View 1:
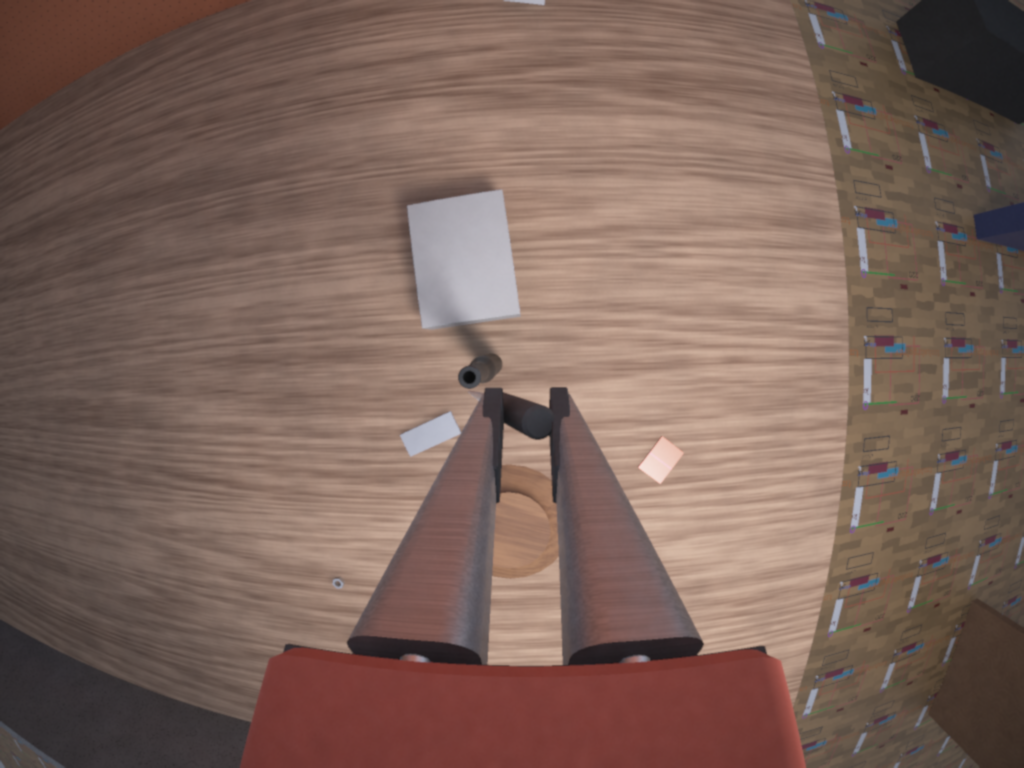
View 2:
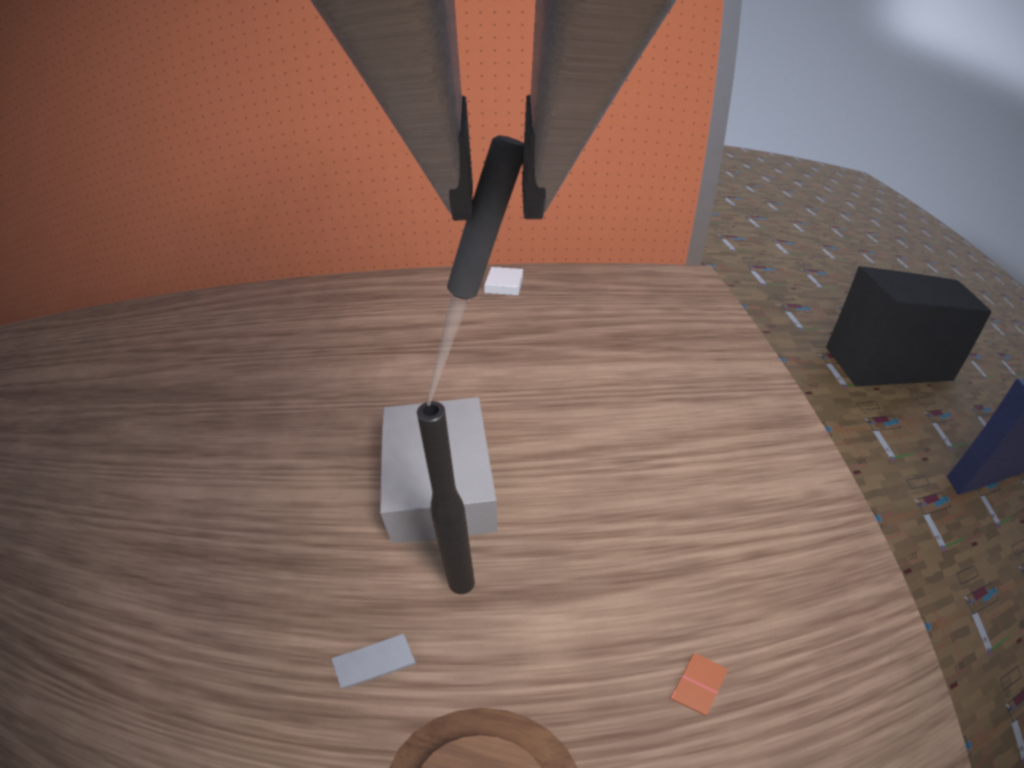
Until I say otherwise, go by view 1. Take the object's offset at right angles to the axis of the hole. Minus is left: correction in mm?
-0.7 mm
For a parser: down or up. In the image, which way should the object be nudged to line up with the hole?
up
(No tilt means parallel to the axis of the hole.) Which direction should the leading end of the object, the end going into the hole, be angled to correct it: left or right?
right
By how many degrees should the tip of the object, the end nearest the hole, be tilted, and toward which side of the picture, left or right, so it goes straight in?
18° to the right
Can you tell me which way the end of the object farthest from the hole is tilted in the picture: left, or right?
Right
